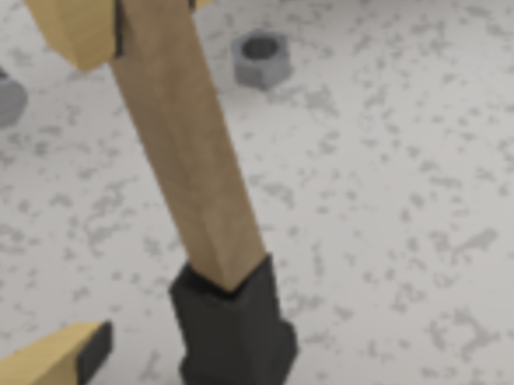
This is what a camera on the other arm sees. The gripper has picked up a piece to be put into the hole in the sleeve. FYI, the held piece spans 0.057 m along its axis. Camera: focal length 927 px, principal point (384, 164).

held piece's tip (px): (229, 260)
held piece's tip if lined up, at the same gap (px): (219, 268)

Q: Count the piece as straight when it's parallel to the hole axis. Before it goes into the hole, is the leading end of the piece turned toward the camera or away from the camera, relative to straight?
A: toward

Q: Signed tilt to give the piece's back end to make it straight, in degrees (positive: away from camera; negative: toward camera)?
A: -4°

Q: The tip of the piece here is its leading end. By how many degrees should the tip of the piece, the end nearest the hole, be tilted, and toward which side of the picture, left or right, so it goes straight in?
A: 5° to the left

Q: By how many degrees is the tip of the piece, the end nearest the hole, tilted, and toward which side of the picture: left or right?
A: 5° to the right
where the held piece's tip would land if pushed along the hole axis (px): (230, 263)
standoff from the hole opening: 0.7 mm
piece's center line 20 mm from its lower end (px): (196, 167)

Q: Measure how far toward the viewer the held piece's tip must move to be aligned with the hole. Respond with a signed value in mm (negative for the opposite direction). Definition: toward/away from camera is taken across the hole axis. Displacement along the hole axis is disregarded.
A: 1.0

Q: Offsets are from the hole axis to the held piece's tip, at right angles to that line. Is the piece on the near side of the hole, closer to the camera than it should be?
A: No
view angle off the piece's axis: 42°
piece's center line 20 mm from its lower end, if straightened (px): (210, 170)

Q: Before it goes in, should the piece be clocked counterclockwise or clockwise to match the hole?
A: counterclockwise
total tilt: 6°
